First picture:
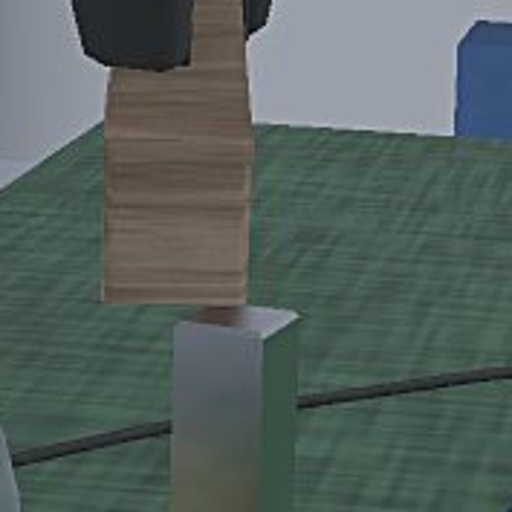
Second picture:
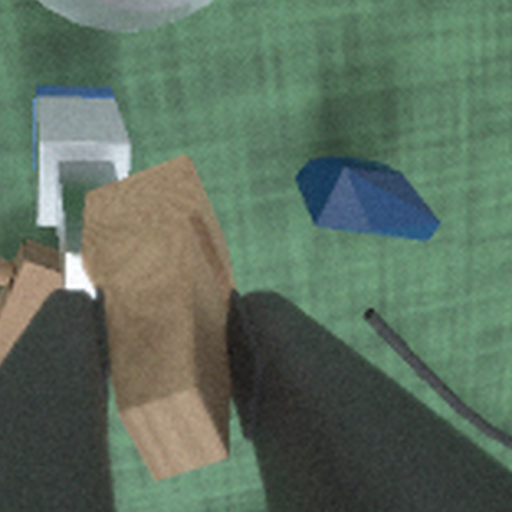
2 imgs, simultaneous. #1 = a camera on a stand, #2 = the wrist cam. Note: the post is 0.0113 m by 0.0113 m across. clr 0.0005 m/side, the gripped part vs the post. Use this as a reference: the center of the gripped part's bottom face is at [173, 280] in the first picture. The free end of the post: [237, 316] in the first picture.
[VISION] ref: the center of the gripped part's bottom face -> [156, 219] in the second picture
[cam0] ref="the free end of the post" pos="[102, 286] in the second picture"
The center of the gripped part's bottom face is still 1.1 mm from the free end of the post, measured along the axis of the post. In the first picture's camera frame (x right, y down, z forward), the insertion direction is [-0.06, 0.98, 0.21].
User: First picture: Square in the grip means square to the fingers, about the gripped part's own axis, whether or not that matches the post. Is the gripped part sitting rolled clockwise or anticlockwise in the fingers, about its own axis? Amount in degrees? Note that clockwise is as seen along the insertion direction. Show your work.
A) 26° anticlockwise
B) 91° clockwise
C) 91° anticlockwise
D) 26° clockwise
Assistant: Across its leading end, its midline runs from [102, 279] to [243, 281]
Square in the fingers, that would run from [109, 268] to [237, 292]
So it's rolled about 26° anticlockwise
So: A
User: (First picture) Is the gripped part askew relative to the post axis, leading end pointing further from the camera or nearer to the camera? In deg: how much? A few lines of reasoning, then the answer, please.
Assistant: Leading end at [173, 280]
20 mm back along its center line: [177, 125]
If it were straight, that would be at [176, 120]
The difference has a component of 3.6 px nearer to the camera
At about 1.58 px/mm, that's 3.6 / 1.58 = 2.3 mm
Its rear end leans asin(2.3 / 20) = 7° that way, so its leading end points further from the camera
So: 7° further
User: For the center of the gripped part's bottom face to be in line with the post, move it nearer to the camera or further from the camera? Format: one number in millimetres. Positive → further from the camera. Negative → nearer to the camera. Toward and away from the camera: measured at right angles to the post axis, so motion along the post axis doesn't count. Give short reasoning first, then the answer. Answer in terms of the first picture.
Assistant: The first picture: leading end at [173, 280], post at [237, 316]
The second picture: leading end at [156, 219], post at [102, 286]
Let g be the gap along the axis, d the offset away from the first picture's camera, and s the offset to the right in the first picture
s ≈ -7.8 mm
In the first picture it looks 4.2 mm out along the axis: 0.96 g + 0.27 d = 4.2
In the second picture it looks 10.0 mm across the axis (right is positive): 0.98 d + 0.21 s = 10.0
Solving: g = 1.0 mm, d = 11.9 mm
So: -11.9
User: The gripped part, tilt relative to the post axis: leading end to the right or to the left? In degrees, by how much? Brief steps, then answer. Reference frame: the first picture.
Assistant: Leading end at [173, 280]
20 mm back along its center line: [177, 125]
If it were straight, that would be at [176, 120]
The difference has a component of 1.6 px to the right
At about 8.41 px/mm, that's 1.6 / 8.41 = 0.2 mm
Its rear end leans asin(0.2 / 20) = 1° that way, so its leading end points to the left
So: 1° left
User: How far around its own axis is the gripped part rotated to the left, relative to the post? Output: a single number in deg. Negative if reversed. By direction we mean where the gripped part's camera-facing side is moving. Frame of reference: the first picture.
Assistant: -26
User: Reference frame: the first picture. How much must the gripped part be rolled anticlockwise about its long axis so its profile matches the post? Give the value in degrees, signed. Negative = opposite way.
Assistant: -26
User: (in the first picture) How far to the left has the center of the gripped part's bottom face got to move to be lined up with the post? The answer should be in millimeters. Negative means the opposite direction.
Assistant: -7.8
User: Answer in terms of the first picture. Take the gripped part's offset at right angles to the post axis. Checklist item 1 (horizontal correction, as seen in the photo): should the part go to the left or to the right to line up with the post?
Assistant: Right
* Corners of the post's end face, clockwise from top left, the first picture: [181, 320], [216, 301], [292, 311], [260, 331]
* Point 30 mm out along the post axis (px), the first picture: [244, 66]
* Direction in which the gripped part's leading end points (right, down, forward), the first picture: [-0.08, 0.94, 0.32]
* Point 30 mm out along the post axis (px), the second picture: [122, 393]
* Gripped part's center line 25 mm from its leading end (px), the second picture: [164, 306]
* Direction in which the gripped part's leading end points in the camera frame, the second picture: [0.01, -0.47, 0.88]
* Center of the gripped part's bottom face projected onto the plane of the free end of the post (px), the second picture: [155, 217]
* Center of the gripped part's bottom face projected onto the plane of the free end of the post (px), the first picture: [172, 289]
